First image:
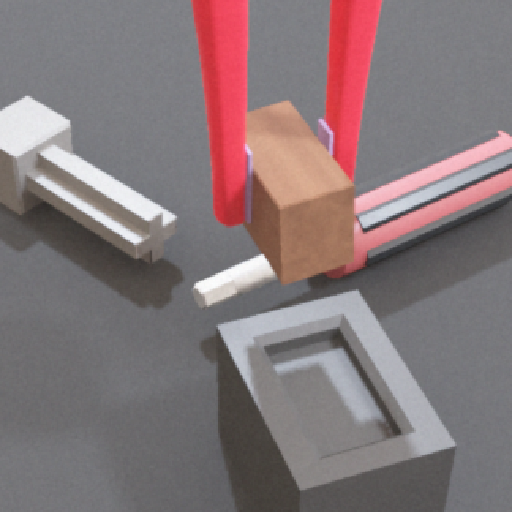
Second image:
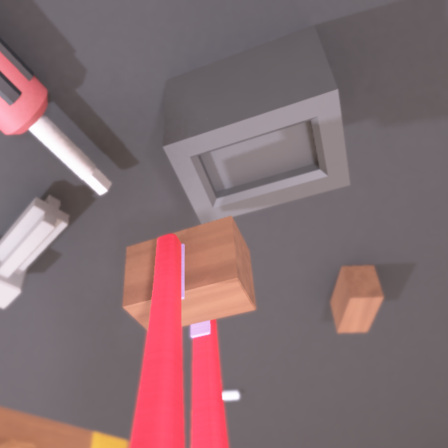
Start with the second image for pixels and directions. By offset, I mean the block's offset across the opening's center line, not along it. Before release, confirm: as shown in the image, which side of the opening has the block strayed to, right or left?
Left
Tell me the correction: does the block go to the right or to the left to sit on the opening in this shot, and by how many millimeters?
To the right, 24 millimeters
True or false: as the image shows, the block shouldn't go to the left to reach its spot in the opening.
True
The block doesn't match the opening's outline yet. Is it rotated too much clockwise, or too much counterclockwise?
It's rotated too much counterclockwise.
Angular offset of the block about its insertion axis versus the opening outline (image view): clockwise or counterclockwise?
counterclockwise
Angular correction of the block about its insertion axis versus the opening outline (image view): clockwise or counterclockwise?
clockwise
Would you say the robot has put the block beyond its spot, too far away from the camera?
Yes
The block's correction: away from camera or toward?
Toward the camera.
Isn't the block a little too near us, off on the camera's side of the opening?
No
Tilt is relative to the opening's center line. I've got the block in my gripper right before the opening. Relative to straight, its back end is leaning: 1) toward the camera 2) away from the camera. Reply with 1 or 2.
2
